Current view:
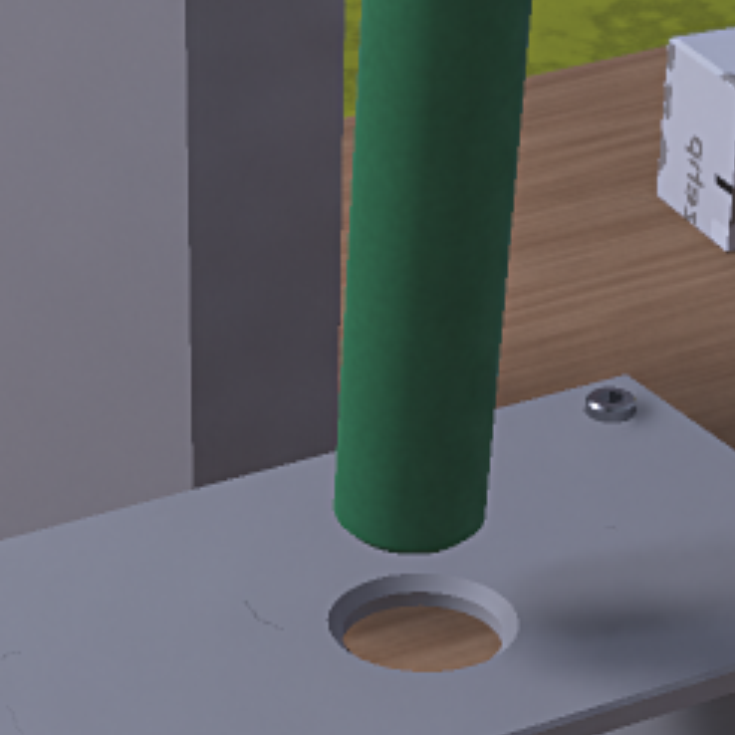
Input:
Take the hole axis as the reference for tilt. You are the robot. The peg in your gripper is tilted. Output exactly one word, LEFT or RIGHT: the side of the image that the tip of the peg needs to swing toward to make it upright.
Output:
RIGHT
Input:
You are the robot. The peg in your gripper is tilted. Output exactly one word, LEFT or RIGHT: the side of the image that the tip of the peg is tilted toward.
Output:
LEFT
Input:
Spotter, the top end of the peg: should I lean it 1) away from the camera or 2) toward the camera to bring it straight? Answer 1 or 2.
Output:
1
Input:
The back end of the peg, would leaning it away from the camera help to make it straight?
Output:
Yes
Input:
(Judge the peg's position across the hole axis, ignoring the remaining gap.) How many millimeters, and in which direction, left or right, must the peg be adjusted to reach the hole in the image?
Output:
1.3 mm, right
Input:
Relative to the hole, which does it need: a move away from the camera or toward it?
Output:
away
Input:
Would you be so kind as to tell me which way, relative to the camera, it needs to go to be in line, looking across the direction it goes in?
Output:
Away from the camera
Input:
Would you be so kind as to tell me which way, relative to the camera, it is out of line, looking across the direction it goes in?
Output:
Toward the camera
